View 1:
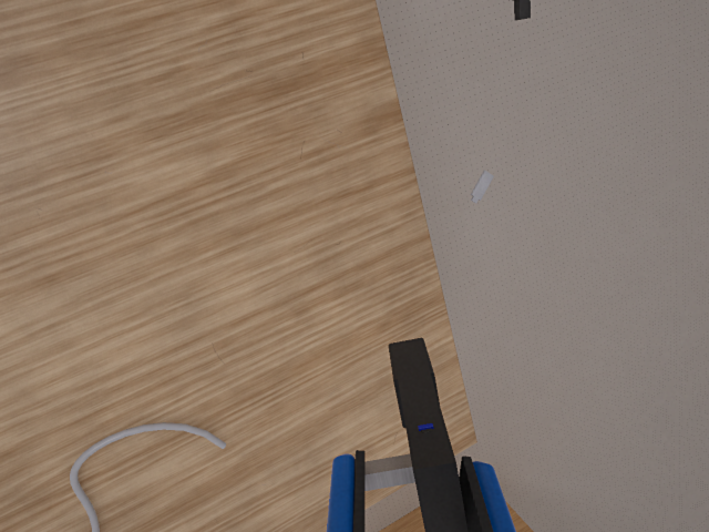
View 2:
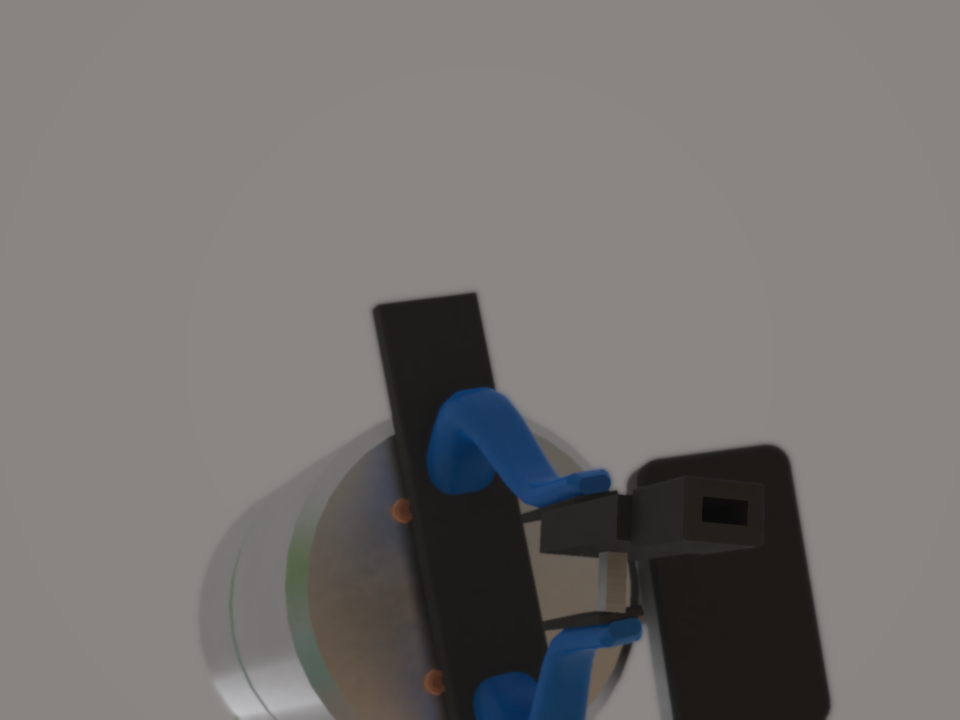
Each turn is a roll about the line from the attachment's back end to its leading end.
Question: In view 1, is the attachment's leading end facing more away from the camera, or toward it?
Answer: Away
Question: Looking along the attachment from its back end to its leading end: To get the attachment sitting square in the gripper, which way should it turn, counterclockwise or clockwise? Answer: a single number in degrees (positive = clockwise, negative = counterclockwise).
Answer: 15
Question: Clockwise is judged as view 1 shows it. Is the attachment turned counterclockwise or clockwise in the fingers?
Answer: Counterclockwise
